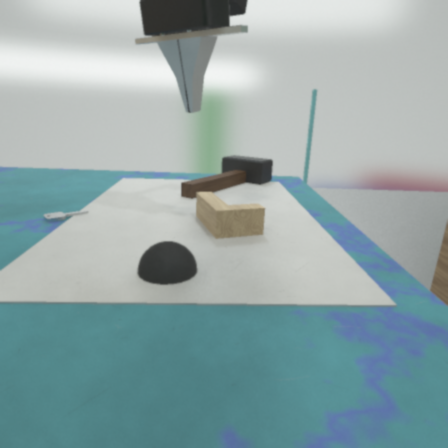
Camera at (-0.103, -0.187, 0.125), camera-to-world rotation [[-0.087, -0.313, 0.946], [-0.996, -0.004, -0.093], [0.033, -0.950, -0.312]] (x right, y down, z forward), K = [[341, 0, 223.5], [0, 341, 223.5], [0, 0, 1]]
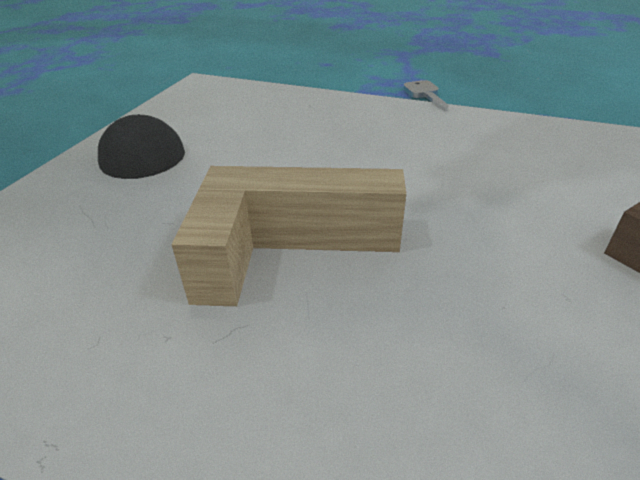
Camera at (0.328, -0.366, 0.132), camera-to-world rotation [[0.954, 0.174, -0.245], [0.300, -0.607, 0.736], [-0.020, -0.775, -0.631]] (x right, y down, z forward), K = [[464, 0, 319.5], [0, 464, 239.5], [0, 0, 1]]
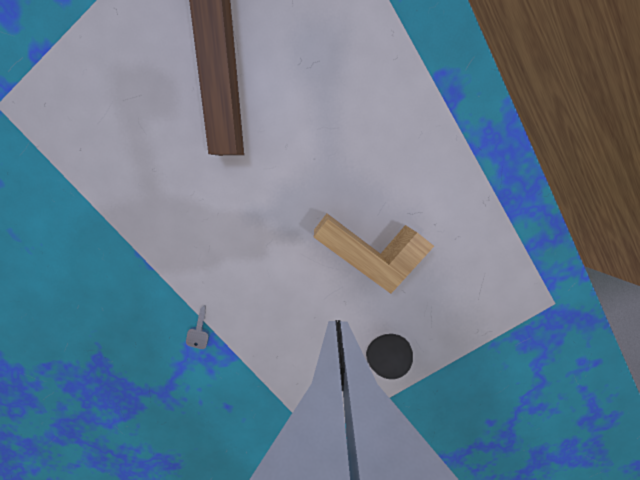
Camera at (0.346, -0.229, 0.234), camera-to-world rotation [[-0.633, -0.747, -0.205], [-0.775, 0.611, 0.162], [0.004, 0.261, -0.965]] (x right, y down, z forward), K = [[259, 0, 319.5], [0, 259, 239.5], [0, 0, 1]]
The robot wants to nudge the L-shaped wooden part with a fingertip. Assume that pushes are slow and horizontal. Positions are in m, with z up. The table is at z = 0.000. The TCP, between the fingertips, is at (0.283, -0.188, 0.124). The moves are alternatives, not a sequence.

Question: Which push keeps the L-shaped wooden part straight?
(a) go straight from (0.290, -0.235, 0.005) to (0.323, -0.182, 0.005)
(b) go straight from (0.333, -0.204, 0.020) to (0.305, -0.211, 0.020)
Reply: (b)

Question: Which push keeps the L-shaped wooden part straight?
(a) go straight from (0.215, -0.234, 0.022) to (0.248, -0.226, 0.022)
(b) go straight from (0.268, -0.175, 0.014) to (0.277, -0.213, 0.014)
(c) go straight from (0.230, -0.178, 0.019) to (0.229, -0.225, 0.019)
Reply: (a)

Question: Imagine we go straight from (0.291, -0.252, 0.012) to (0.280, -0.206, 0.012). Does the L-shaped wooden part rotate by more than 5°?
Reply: Yes.

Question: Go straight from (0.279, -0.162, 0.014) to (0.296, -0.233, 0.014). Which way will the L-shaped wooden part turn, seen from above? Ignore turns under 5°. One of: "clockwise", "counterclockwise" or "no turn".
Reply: clockwise

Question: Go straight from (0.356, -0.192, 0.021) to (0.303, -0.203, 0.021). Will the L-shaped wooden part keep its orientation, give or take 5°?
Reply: Yes

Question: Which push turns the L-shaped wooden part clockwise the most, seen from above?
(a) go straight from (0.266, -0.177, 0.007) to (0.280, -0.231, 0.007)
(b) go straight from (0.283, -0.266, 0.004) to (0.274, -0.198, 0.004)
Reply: (a)
